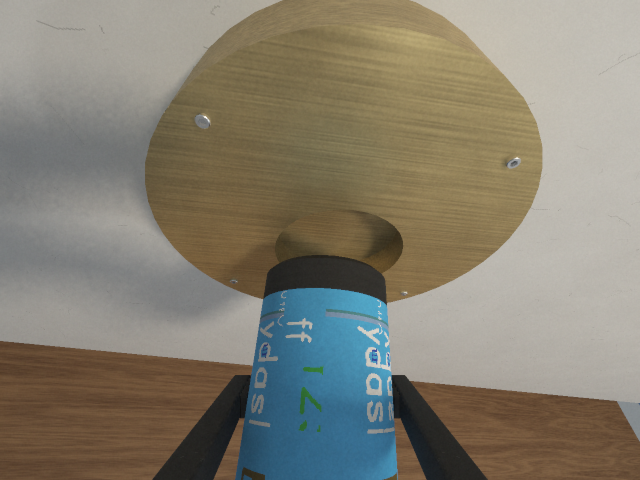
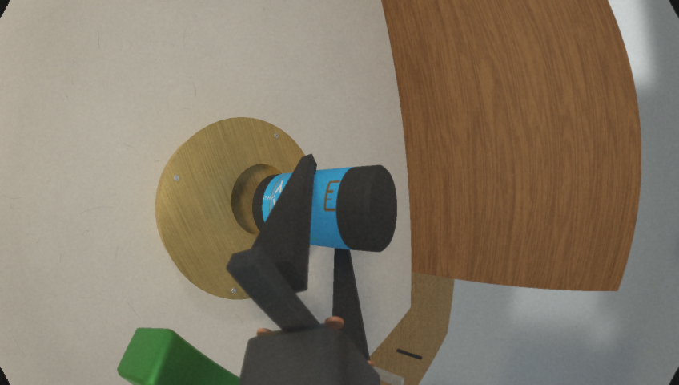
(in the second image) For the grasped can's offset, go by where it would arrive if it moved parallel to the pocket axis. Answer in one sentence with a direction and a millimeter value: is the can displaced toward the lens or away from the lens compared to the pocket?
It is displaced 3.8 mm away from the lens.
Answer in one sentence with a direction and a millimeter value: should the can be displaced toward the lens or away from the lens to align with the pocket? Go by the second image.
It should be displaced 3.8 mm toward the lens.
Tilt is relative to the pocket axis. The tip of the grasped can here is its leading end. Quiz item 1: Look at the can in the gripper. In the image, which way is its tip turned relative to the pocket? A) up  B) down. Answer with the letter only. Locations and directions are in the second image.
B
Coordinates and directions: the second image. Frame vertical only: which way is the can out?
Toward the bottom
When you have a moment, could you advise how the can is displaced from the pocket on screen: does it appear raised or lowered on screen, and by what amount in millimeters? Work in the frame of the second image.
Lowered, 4.3 mm
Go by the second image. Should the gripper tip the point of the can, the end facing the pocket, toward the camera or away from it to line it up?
Away from it
